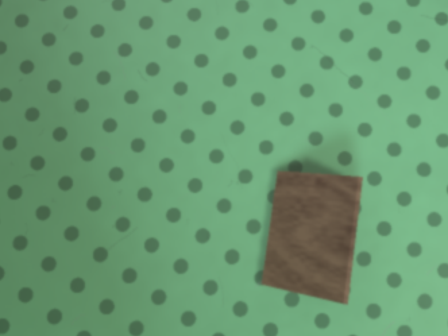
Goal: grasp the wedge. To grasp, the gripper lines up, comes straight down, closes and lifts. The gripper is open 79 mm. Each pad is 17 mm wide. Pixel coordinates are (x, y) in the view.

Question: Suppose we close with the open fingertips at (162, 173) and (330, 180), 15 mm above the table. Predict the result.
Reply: A finger hits the wedge on the way in.
